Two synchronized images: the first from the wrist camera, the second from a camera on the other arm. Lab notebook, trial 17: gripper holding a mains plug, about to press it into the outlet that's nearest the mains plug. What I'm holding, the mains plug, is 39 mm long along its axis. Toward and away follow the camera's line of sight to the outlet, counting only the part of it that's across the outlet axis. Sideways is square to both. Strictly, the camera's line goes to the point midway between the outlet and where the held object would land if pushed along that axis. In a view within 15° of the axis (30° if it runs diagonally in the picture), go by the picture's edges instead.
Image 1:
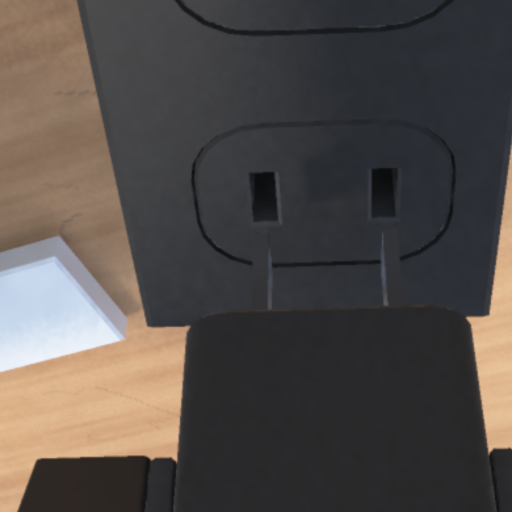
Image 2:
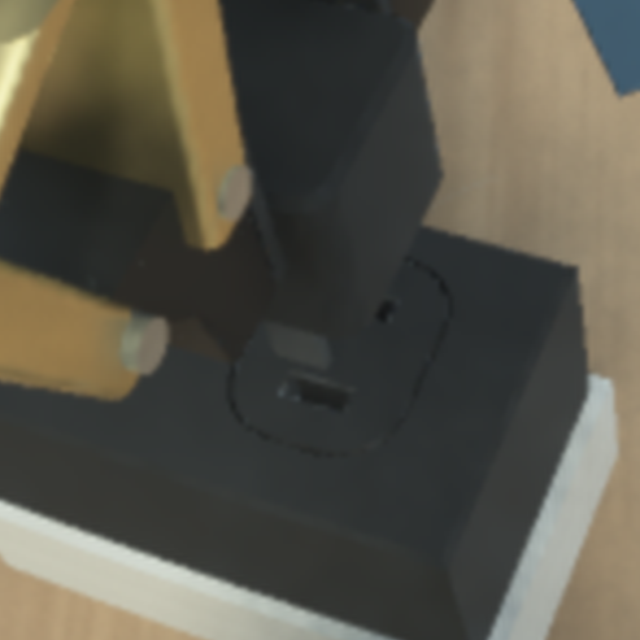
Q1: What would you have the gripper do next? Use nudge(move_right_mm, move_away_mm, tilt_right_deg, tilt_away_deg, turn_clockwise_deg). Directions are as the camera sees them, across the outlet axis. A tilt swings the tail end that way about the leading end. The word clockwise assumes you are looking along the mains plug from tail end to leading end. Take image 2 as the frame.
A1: nudge(0.0, 0.0, 0, 0, 0)
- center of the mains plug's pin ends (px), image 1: (325, 249)
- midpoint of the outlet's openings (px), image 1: (324, 198)
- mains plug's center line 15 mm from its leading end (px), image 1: (329, 372)
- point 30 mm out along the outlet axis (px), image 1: (333, 446)
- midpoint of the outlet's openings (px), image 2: (339, 346)
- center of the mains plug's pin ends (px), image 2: (328, 311)
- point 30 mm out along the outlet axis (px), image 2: (288, 187)
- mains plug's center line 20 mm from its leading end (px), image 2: (293, 204)
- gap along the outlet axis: 7 mm
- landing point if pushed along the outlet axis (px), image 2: (339, 346)
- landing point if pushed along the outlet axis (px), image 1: (324, 198)
